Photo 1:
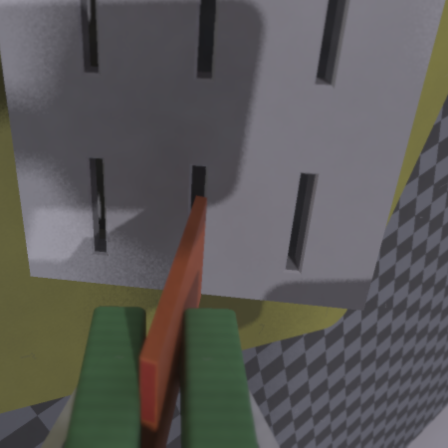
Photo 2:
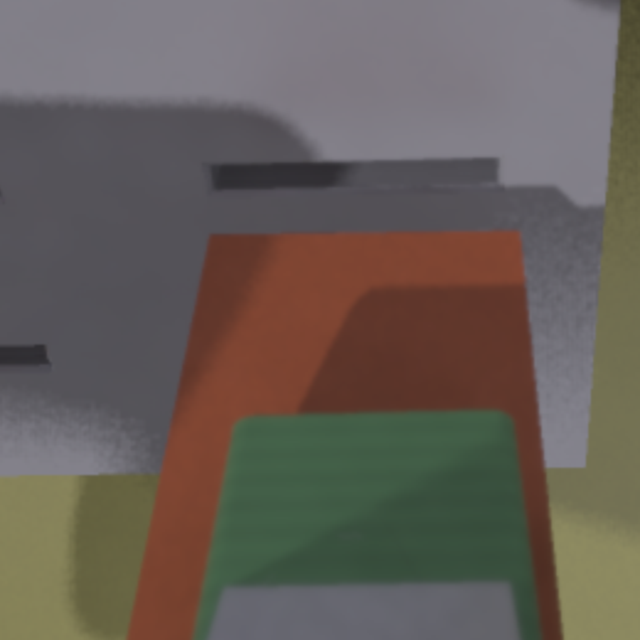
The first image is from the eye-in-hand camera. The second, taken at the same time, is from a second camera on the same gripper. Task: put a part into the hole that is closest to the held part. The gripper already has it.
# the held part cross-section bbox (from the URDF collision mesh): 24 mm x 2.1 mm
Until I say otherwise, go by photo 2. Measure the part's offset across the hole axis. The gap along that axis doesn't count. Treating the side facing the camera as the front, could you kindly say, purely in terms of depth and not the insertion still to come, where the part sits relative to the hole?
In front of it
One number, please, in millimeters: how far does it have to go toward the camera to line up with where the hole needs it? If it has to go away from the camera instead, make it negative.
-0.9 mm
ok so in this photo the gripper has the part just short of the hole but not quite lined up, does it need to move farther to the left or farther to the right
farther to the left
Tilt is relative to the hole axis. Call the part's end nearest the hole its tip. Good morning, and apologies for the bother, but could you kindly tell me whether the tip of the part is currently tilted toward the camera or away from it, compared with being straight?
Toward
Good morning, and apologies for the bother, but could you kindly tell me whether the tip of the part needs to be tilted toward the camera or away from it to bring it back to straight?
Away
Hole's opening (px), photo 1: [196, 217]
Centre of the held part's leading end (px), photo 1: [198, 247]
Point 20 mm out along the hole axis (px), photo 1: [192, 295]
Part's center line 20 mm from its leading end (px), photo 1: [173, 340]
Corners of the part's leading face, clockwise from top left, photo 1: [196, 195], [207, 197], [201, 295], [191, 293]
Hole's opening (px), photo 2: [354, 177]
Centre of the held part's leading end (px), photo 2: [364, 238]
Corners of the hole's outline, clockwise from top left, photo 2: [208, 168], [499, 161], [499, 187], [212, 194]
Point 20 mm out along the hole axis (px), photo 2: [339, 389]
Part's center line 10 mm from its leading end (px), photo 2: [358, 364]
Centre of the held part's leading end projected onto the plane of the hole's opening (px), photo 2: [368, 170]
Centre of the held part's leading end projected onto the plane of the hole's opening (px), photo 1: [199, 222]
